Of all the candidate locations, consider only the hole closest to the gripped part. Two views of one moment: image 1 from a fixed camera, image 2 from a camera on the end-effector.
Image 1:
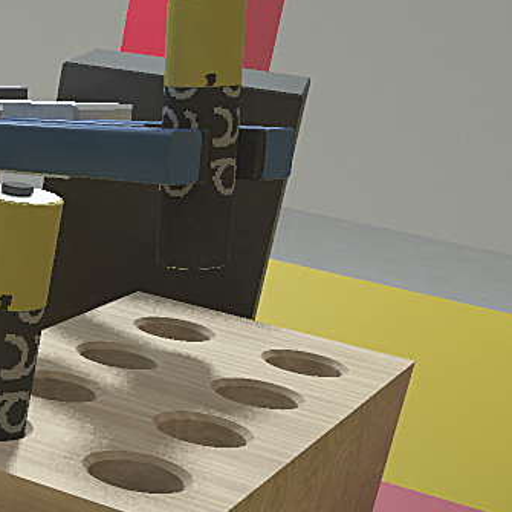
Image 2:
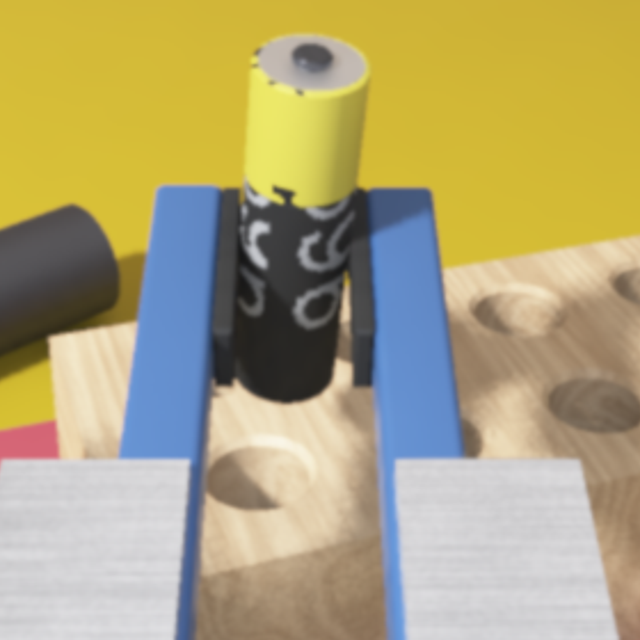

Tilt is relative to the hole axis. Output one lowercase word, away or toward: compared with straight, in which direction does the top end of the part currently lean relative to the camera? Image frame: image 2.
toward

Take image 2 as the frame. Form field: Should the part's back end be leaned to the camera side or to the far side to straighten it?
The back end should be leaned 8.1° to the far side.

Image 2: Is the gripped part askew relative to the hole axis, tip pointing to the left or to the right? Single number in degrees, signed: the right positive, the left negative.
-3.5

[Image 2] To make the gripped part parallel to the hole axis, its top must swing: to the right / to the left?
left

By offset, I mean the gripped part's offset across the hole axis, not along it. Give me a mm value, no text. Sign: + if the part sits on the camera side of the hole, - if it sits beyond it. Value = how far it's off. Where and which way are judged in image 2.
-3.7

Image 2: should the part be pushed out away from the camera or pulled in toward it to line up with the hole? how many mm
pulled in toward the camera, 3.7 mm

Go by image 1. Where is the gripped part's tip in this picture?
[192, 263]

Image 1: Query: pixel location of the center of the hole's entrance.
[174, 328]

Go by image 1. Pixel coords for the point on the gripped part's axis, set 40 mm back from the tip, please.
[204, 50]

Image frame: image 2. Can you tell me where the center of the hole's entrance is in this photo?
[258, 471]

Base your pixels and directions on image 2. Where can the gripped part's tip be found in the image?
[283, 370]

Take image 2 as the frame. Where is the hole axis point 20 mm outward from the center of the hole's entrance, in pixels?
[258, 355]

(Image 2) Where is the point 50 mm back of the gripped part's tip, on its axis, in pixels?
[311, 62]

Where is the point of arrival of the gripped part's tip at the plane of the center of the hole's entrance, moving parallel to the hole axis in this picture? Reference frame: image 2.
[283, 454]

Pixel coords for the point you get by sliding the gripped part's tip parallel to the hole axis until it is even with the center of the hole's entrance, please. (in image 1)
[177, 336]
